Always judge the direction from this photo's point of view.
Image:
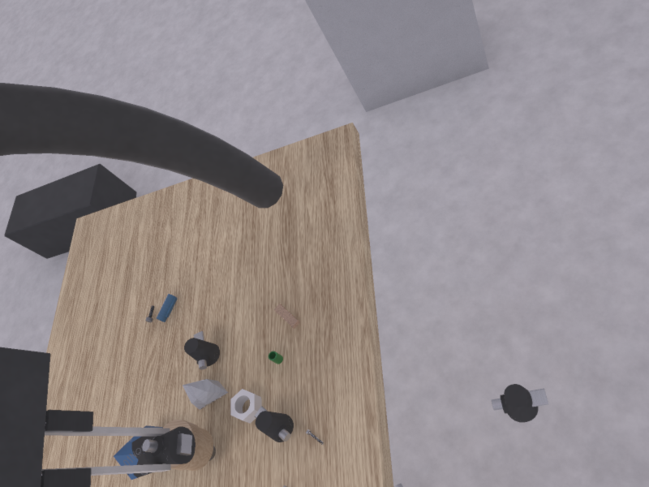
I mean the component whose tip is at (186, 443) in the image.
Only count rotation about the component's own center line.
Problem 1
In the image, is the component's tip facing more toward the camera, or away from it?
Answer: toward

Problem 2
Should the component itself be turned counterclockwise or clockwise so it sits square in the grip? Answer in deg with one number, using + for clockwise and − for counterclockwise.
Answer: -8
